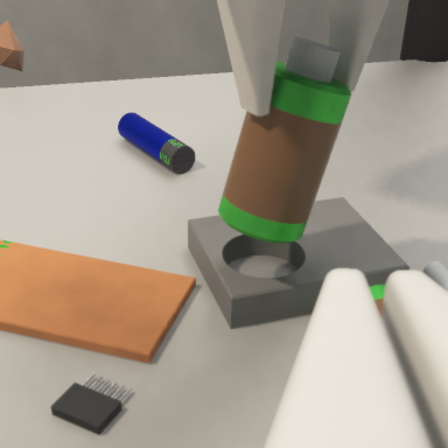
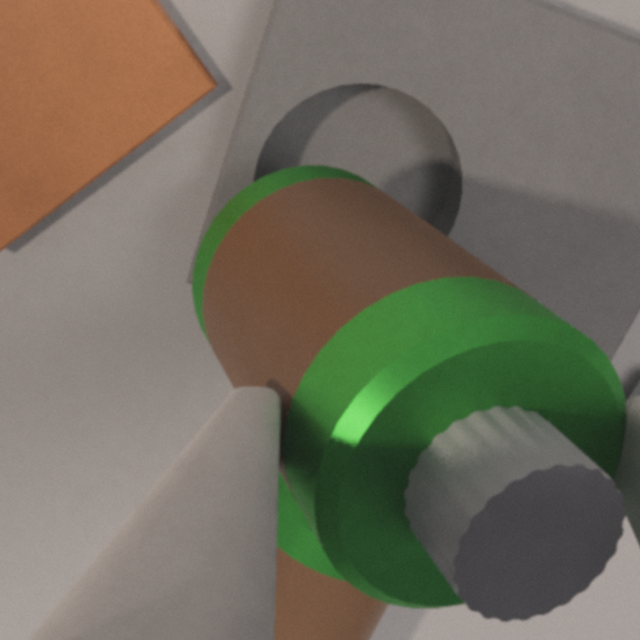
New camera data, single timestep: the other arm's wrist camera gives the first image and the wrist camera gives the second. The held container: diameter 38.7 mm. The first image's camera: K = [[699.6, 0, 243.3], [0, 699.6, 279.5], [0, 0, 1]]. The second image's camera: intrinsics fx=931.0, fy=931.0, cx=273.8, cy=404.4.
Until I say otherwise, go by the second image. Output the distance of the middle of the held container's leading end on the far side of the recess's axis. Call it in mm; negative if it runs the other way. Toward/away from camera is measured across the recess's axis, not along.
6.6
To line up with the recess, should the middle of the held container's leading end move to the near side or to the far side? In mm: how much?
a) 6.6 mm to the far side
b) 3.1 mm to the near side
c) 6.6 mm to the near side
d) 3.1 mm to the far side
c
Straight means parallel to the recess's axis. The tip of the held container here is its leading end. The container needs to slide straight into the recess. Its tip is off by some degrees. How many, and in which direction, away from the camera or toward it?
3 degrees, toward the camera.
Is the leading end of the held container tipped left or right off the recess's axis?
left
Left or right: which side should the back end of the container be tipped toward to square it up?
Left
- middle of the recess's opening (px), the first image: (263, 253)
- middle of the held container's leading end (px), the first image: (259, 225)
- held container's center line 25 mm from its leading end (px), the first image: (276, 172)
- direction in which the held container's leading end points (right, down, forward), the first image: [-0.28, 0.87, 0.40]
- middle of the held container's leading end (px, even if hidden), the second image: (299, 274)
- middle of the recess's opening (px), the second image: (357, 192)
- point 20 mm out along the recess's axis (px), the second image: (364, 223)
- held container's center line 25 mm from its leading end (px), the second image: (351, 332)
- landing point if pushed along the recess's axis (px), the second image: (299, 233)
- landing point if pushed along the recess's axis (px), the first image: (256, 269)
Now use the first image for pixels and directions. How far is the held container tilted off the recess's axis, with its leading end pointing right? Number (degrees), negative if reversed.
-14
